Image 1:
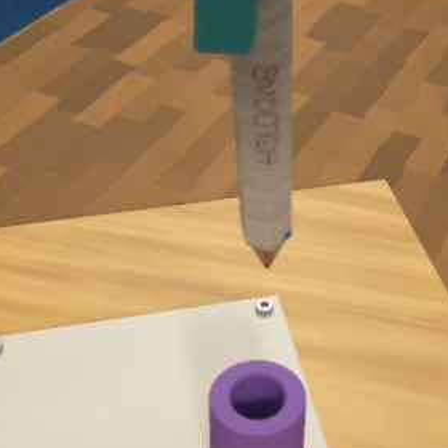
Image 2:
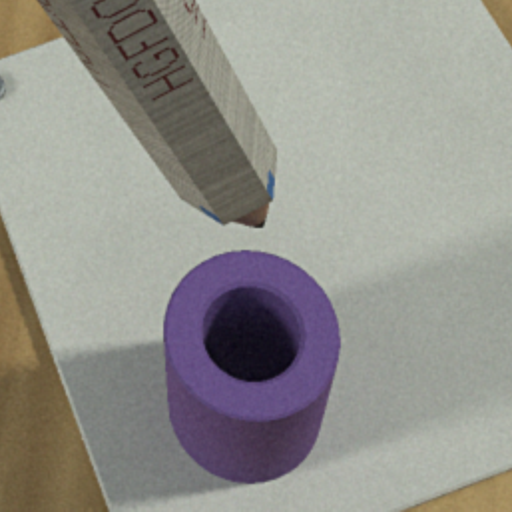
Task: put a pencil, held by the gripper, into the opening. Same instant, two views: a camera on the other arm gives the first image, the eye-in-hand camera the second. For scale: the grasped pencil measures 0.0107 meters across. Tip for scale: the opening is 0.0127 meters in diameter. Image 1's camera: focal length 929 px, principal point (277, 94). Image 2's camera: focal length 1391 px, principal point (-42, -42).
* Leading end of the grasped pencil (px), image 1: (267, 266)
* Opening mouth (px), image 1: (257, 396)
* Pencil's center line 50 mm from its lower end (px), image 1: (261, 102)
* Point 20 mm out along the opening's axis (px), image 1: (258, 333)
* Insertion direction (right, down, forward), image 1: [-0.02, 0.85, 0.52]
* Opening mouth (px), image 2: (250, 331)
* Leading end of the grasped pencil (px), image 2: (259, 223)
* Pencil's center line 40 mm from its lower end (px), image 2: (148, 47)
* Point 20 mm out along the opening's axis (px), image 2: (256, 276)
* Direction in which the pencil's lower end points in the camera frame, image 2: [0.40, 0.51, 0.76]
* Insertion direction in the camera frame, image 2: [0.14, 0.55, 0.83]
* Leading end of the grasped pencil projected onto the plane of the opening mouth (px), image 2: (248, 344)
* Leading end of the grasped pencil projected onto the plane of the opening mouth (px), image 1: (264, 398)
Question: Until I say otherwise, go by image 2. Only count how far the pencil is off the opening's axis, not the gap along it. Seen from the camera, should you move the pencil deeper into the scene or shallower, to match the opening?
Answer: Deeper
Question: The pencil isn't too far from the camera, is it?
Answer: No, it isn't.
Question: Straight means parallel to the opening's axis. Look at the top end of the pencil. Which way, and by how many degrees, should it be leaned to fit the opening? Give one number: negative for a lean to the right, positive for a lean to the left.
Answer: -15°
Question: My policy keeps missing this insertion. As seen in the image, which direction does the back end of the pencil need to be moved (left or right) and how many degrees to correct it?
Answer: Right, 15 degrees
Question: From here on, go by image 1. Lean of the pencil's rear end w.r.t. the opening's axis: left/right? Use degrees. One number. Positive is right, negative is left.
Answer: -2
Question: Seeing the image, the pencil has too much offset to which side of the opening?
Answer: The right
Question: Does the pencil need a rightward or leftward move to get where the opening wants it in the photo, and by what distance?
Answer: Leftward, 1.6 mm
